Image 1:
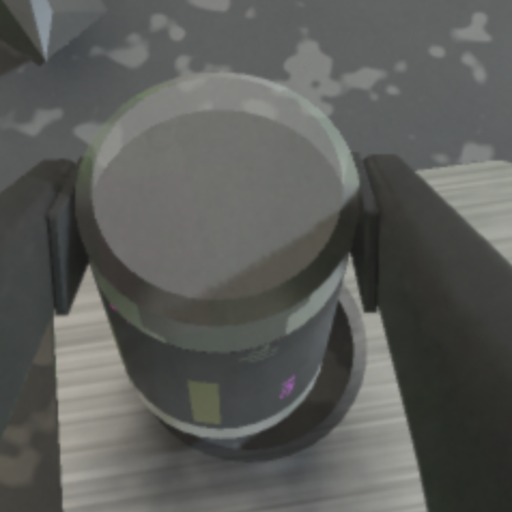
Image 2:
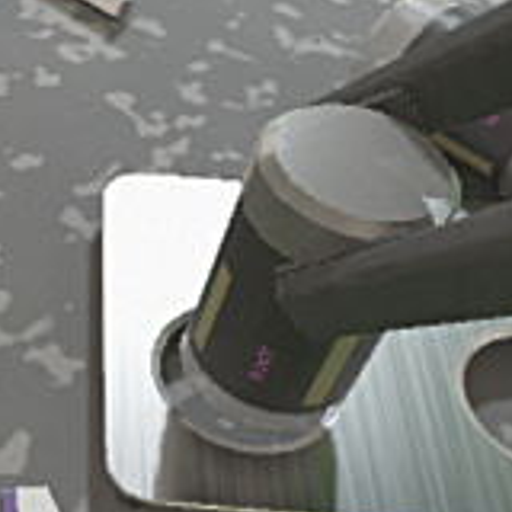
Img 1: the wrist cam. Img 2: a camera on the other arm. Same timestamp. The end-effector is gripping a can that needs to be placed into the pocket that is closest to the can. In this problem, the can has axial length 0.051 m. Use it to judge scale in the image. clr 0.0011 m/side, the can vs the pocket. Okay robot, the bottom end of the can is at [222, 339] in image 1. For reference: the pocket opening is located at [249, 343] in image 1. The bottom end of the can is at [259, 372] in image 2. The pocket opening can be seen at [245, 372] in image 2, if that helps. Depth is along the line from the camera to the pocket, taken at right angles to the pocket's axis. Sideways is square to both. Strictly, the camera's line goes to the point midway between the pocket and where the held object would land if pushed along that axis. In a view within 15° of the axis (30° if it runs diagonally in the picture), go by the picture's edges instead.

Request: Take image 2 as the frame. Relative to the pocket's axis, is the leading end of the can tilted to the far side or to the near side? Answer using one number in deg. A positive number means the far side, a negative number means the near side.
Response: -2

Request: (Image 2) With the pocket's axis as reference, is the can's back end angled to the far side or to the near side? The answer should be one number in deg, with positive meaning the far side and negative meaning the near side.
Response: 2

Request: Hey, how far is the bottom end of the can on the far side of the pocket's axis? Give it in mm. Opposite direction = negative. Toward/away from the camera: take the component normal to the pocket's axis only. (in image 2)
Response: -4
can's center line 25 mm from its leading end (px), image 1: [220, 275]
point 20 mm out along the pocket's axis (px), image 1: [248, 290]
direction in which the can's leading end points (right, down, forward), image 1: [0.00, 0.51, 0.86]
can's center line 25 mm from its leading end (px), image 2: [304, 279]
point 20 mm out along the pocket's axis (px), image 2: [272, 303]
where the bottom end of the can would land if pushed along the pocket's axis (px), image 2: [252, 390]
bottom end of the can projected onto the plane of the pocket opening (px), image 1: [224, 352]

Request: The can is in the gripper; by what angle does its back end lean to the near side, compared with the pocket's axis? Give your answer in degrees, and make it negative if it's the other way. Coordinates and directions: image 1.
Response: 3

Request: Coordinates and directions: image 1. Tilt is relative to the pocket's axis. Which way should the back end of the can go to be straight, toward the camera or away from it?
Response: Away from the camera, by 3°.
